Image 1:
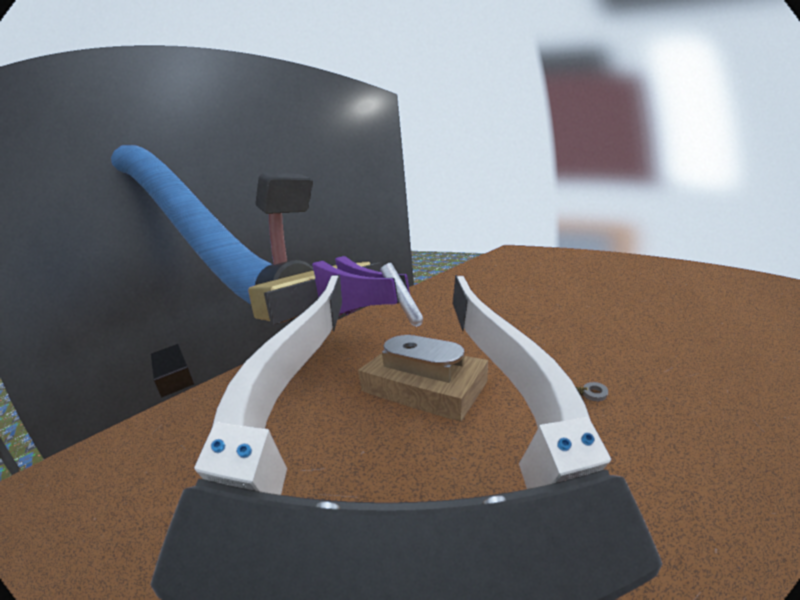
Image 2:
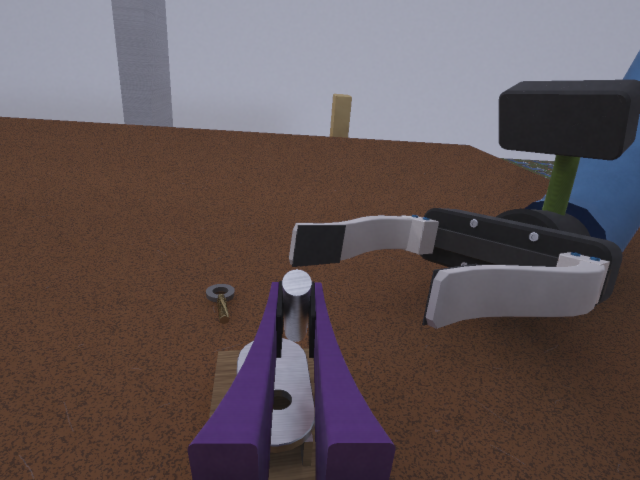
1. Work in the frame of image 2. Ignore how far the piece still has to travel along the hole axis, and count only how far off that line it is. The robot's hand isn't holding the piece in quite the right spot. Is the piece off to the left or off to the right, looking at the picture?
It's off to the right.
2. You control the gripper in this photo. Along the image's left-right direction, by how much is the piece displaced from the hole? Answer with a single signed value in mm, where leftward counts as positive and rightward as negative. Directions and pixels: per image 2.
-5.2 mm
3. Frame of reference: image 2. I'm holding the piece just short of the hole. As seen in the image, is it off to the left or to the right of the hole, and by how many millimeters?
To the right, 5.2 mm
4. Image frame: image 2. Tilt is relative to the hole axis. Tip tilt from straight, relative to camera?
34.5° away from the camera.
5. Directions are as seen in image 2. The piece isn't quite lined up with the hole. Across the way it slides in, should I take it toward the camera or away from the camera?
toward
